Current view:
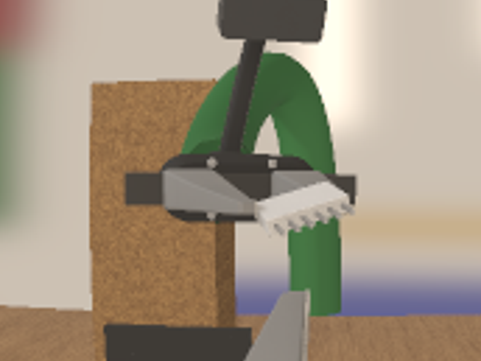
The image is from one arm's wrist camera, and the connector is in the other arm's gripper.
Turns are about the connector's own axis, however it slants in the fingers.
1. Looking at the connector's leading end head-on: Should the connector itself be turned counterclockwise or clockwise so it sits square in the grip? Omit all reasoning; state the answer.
clockwise
